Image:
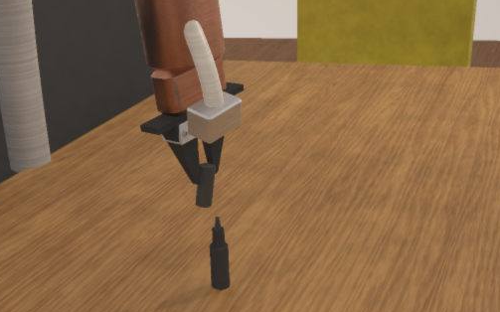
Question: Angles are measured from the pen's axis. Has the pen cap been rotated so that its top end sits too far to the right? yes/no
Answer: yes
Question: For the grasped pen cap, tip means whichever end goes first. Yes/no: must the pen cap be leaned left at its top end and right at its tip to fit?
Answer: yes
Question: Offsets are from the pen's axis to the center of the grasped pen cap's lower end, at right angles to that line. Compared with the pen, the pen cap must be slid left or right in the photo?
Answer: Right
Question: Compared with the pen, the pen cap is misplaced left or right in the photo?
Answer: Left
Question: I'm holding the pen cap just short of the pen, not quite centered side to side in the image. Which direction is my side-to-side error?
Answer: Leftward.
